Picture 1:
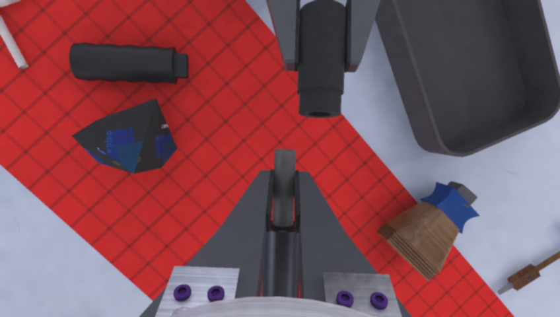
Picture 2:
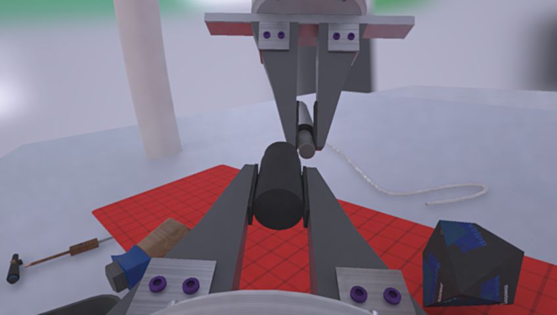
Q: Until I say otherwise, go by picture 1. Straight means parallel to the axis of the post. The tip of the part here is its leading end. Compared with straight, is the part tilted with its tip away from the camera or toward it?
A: It's tilted with its tip toward the camera.
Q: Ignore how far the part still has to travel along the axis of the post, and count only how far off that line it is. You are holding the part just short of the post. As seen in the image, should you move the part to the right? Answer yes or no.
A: No
